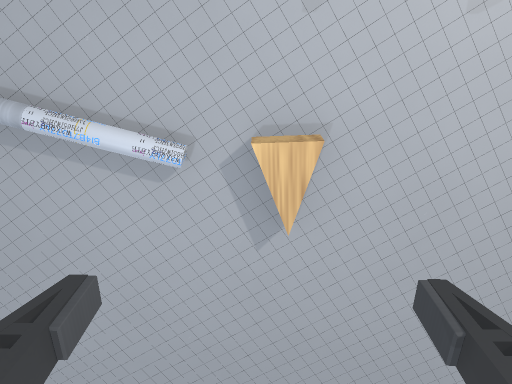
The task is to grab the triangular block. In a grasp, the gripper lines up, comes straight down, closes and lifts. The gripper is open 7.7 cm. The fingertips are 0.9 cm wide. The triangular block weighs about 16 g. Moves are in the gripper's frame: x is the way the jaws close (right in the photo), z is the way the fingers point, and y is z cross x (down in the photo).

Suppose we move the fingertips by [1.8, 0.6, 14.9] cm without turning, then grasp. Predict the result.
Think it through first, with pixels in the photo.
Open fingertips: [226, 152] and [347, 153]
Their height above the table: 1.4 cm
Way in: clear.
The fingers overlap it by 0.4 cm from their tips.
Width at the pads: 4.2 cm
Once gripped, the pads press on it about 20° from head-on.
Weight: about 16 g
Center of mass: [287, 171], 1.4 cm horizontally from the middle of where it's gripped
The pads can hold that.
Answer: It's held firmly, and lifts cleanly.

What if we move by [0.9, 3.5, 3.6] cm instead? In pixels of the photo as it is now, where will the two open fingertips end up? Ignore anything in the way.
[178, 308] and [385, 311]

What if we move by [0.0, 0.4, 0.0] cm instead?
[102, 303] and [411, 307]

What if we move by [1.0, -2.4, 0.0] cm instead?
[131, 199] and [481, 203]

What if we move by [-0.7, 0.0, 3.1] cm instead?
[117, 230] and [354, 233]
